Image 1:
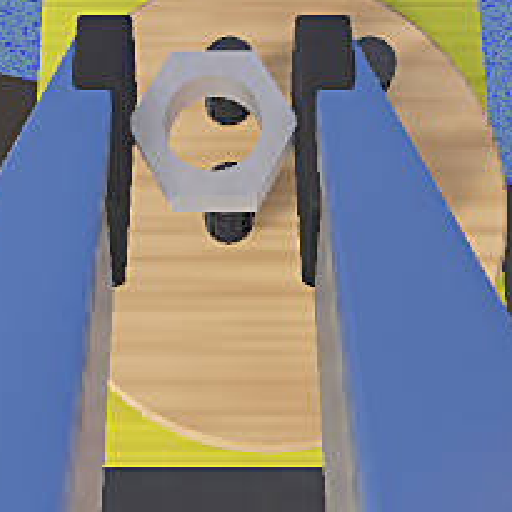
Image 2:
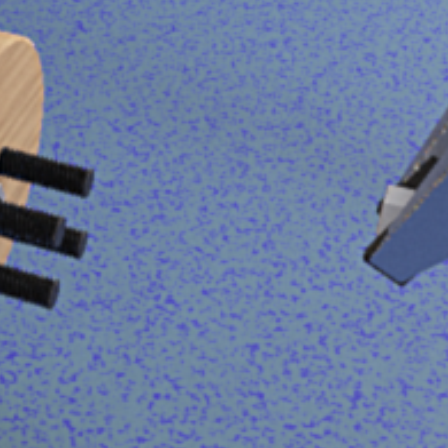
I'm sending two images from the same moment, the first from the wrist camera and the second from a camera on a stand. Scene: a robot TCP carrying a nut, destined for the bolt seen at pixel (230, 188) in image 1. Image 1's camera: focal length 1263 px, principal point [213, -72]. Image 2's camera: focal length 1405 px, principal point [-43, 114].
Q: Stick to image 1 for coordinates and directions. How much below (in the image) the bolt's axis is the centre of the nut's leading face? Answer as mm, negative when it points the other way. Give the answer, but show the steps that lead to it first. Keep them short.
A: Leading end at [215, 142], bolt at [230, 188]
Gap along the axis ≈ 84.3 mm
Pushed straight on, it lands at [214, 264]
Its miss has a component of 76.1 px down in the image
Scale that way ≈ 5.7 px/mm
Offset = 76.1 / 5.7 = 13.4 mm
Answer: 13.4
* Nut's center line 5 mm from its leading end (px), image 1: [213, 130]
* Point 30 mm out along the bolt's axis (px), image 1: [232, 146]
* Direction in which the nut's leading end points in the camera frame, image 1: [0.03, 0.41, 0.91]
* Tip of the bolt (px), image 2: [89, 184]
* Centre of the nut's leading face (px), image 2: [379, 215]
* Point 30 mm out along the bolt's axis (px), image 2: [185, 209]
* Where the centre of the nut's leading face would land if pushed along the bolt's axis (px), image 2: [96, 143]
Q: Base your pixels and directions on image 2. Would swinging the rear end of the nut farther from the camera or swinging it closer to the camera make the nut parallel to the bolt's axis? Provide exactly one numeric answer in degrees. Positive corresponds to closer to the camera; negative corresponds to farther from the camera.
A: 2
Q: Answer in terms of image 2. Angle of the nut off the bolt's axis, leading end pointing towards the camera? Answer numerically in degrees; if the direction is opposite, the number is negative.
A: 2
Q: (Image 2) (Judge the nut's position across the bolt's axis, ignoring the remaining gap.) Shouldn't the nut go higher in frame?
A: No
